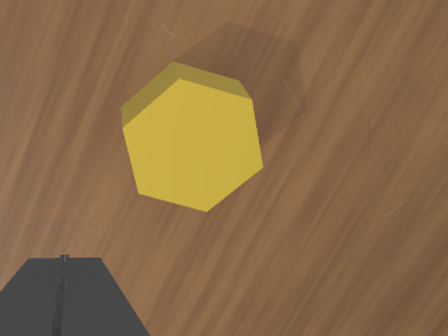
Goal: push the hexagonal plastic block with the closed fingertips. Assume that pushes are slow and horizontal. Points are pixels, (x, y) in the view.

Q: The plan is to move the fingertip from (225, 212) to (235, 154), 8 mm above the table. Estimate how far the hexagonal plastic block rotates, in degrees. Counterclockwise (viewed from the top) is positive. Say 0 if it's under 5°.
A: 15

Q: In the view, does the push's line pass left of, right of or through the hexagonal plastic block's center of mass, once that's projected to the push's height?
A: Right of it

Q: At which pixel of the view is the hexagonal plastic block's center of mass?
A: (189, 136)

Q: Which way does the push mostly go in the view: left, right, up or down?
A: up
